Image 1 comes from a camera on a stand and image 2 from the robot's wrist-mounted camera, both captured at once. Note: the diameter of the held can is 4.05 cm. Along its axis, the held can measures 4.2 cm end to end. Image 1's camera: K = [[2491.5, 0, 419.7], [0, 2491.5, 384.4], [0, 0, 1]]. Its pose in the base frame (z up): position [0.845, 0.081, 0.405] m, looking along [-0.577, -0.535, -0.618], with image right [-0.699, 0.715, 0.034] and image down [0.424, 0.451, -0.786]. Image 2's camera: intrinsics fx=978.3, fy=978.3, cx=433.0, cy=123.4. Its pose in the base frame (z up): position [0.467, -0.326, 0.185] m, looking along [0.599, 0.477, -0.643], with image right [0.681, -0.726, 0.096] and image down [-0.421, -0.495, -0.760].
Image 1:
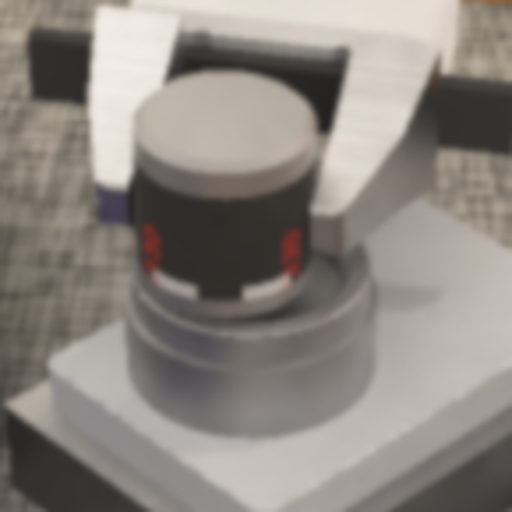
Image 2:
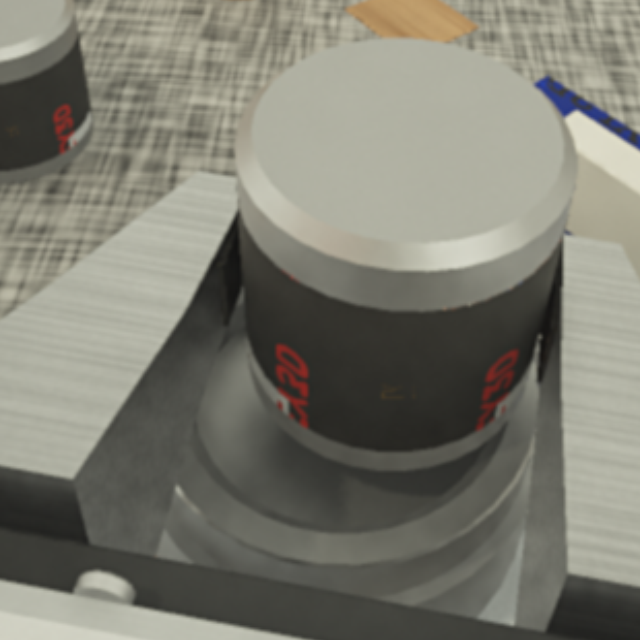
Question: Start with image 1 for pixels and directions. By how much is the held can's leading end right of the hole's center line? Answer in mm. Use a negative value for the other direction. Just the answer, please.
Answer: -6.1
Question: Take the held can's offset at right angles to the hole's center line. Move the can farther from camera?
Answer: Yes
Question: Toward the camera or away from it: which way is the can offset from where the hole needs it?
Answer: Toward
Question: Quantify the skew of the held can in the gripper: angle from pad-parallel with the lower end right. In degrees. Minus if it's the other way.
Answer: -1
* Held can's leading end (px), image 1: x=224, y=271
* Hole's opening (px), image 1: x=251, y=263
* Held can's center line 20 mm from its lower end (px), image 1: x=224, y=199
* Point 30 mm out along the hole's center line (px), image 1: x=250, y=154
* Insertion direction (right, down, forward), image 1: [-0.03, 0.79, 0.62]
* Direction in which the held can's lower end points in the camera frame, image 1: [-0.05, 0.78, 0.62]
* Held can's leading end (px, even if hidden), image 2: x=390, y=350
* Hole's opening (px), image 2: x=347, y=373
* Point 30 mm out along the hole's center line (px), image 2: x=357, y=227
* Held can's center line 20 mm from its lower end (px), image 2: x=398, y=257
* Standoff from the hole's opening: 0.4 mm
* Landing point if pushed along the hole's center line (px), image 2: x=389, y=352
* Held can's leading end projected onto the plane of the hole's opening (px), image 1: x=224, y=272
